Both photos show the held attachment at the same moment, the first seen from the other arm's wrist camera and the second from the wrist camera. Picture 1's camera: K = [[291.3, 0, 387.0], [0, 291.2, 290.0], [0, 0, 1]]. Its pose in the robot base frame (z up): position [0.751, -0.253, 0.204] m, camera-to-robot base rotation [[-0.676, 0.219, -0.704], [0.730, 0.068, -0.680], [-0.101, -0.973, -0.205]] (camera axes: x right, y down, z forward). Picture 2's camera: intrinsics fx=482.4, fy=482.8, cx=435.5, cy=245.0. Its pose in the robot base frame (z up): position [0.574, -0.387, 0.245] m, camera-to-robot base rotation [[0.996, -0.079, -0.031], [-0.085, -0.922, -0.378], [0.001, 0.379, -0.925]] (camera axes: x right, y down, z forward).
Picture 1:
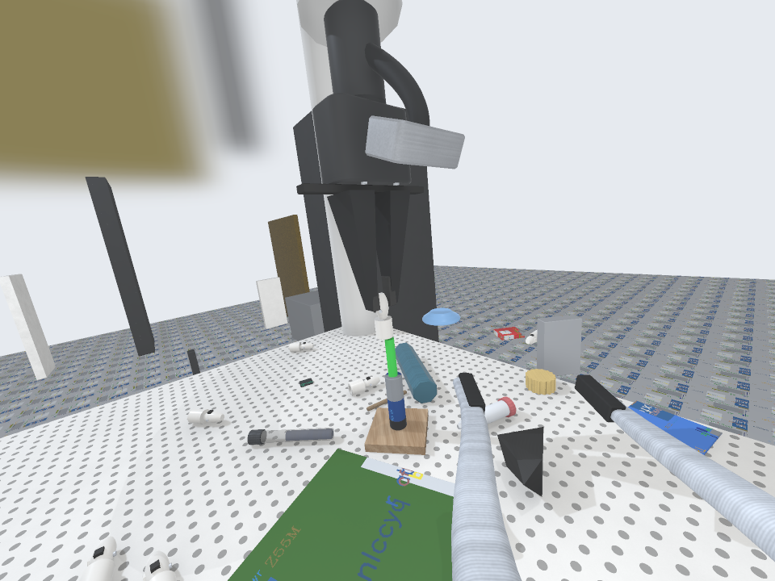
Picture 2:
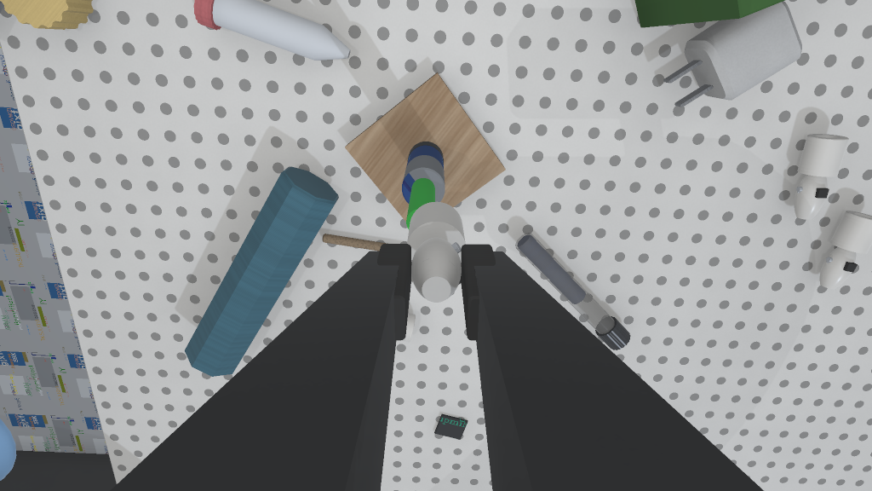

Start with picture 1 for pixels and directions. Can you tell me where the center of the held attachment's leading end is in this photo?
[384, 336]

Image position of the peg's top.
[389, 338]

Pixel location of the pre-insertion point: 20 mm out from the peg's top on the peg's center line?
[387, 318]

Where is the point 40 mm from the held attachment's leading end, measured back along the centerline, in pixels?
[380, 295]

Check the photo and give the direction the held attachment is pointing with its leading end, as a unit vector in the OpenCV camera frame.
[0.10, 0.97, 0.21]

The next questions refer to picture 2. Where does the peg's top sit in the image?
[420, 222]

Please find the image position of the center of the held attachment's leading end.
[436, 226]

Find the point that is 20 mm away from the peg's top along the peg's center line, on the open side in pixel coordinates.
[418, 246]

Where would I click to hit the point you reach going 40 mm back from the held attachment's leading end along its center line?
[436, 286]

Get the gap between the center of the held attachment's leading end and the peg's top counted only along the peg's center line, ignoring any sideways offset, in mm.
3.6 mm

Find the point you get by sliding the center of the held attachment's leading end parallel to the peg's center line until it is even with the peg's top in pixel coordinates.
[436, 222]

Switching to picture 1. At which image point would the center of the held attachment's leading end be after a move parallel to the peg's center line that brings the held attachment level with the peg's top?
[385, 340]

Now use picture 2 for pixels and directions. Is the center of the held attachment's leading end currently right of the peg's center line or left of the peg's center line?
right

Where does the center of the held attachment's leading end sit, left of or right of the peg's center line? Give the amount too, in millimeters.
right, 4.9 mm
